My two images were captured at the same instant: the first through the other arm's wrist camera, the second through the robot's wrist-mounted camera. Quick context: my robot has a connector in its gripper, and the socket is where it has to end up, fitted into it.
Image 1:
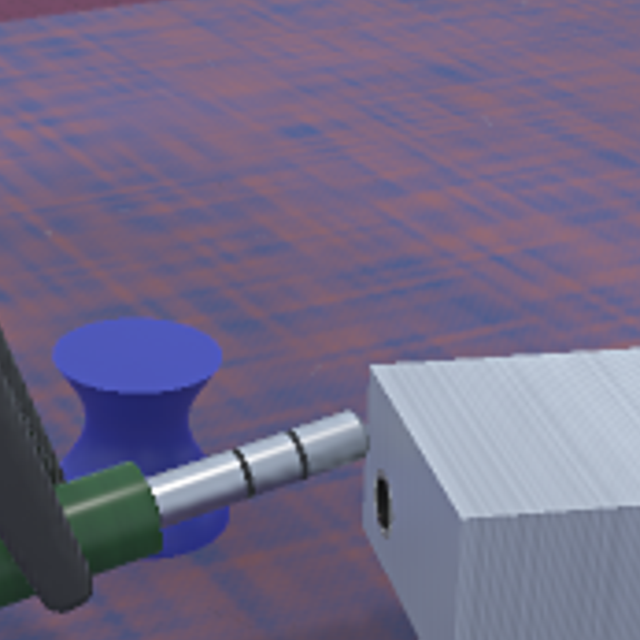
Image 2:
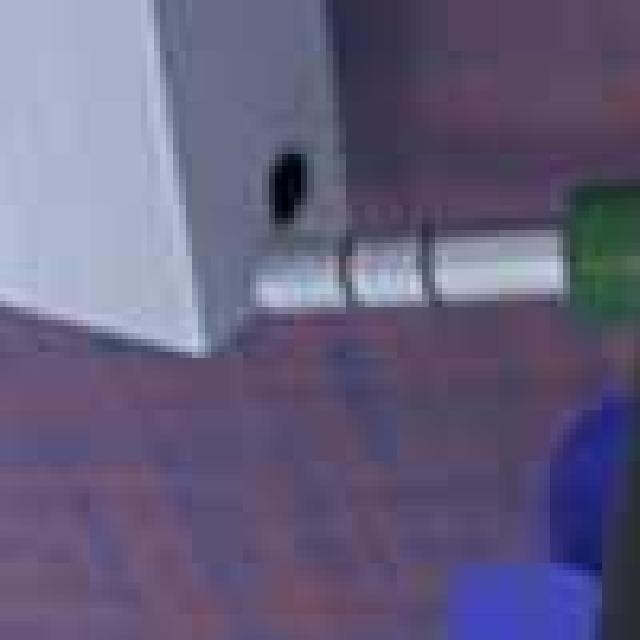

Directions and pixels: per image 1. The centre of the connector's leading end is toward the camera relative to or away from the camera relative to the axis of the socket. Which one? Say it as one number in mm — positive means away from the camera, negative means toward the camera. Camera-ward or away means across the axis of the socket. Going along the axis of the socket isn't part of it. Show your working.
Image 1: tip at (362, 432), socket at (383, 503)
Image 2: tip at (264, 278), socket at (288, 186)
Let g be the gap along the axis, d the offset away from image 1's camera, and s the offset downward in image 1
s ≈ -8.9 mm
In image 1 it looks 1.8 mm out along the axis: 0.97 g + 0.25 d = 1.8
In image 2 it looks 8.1 mm across the axis (down is positive): 0.47 d - 0.88 s = 8.1
Solving: g = 1.7 mm, d = 0.6 mm
Answer: +0.6
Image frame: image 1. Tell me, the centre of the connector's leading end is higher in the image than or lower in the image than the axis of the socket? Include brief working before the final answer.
Tip at (362, 432), socket at (383, 503)
Gap along the axis ≈ 1.8 mm
Pushed straight in, it lands at (375, 431)
Its miss has a component of 72.2 px up in the image
Scale that way ≈ 8.08 px/mm
Offset = 72.2 / 8.08 = 8.9 mm
Answer: higher
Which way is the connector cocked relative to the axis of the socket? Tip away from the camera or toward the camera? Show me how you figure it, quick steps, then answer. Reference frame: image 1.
If it were straight, the connector would be seen about 76° from end-on
It's seen about 71° from end-on
Its back end leans 76 - 71 = 5° toward the camera, so its tip points away from the camera
Answer: away
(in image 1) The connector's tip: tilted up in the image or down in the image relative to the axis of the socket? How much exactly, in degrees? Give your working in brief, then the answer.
Tip at (362, 432)
30 mm back along its center line: (144, 507)
If it were straight, that would be at (129, 448)
The difference has a component of 59.5 px down in the image
At about 8.23 px/mm, that's 59.5 / 8.23 = 7.2 mm
Its back end leans asin(7.2 / 30) = 14° that way, so its tip points up in the image
Answer: 14° up
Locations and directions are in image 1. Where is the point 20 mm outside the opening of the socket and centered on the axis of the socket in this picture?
(228, 514)
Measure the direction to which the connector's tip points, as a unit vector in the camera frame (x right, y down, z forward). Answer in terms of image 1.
[0.93, -0.26, 0.27]
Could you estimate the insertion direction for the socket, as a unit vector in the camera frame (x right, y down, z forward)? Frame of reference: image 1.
[0.99, -0.04, 0.14]
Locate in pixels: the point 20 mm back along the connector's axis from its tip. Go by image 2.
(475, 263)
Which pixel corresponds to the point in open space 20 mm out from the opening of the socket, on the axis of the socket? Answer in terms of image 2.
(486, 227)
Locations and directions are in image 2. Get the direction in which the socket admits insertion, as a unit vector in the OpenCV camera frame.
[-0.91, -0.19, 0.37]
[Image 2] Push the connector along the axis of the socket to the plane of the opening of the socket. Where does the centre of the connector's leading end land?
(247, 274)
